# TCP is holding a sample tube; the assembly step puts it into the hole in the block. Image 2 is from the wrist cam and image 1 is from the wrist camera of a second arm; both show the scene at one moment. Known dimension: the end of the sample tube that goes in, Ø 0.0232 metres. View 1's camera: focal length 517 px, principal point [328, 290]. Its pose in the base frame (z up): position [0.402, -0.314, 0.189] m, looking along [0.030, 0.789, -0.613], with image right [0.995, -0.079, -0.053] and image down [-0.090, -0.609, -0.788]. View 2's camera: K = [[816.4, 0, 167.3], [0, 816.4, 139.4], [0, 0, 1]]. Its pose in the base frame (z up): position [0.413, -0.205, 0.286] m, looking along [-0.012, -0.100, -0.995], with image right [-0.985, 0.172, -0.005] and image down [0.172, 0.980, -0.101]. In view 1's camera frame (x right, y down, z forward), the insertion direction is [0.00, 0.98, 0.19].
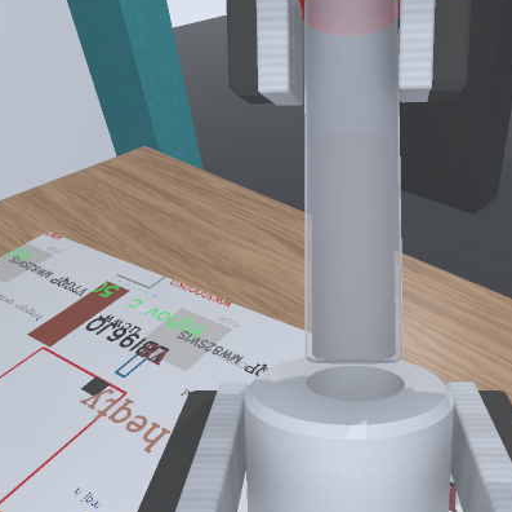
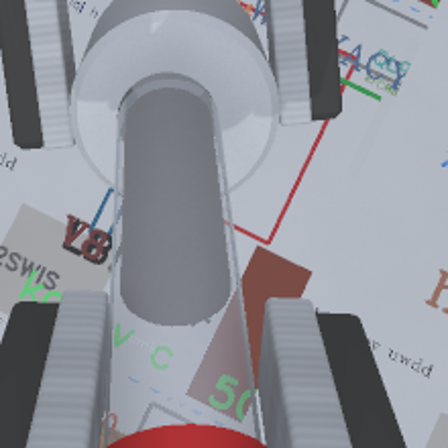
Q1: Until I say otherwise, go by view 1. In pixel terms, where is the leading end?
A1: [353, 361]
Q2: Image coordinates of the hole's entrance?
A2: [355, 381]
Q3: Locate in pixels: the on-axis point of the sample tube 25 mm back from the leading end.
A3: [352, 256]
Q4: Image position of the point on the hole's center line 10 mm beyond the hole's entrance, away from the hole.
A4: [355, 342]
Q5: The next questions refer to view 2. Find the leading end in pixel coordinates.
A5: [168, 119]
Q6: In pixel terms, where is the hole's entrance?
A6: [167, 120]
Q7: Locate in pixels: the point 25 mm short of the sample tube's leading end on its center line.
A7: [171, 190]
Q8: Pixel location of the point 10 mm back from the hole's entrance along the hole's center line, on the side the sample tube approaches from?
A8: [167, 136]
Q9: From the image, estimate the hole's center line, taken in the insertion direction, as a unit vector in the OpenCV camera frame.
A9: [0.01, -0.37, 0.93]
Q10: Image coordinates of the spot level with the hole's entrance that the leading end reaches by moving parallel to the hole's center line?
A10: [168, 110]
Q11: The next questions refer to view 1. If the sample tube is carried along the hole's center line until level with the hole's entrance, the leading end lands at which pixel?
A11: [353, 385]
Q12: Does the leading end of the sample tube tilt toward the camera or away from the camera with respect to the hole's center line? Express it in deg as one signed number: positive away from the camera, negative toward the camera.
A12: -15
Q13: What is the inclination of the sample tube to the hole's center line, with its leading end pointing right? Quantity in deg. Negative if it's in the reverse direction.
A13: 1
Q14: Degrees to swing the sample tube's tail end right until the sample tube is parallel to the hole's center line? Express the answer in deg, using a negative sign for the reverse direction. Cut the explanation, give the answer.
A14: 1
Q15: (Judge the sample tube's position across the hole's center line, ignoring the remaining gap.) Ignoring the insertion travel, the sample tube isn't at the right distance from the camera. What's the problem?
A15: It's too close to the camera.
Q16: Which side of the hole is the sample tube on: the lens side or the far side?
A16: the lens side
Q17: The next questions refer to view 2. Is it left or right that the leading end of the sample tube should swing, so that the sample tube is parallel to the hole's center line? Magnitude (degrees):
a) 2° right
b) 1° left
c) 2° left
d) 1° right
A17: a
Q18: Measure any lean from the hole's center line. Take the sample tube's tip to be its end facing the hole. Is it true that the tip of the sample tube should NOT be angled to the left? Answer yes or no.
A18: yes
